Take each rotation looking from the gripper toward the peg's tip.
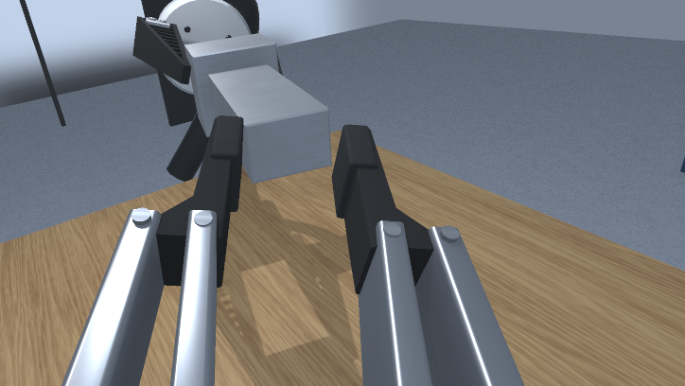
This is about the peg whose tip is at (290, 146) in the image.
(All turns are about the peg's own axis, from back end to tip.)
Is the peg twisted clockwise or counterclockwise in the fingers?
Clockwise
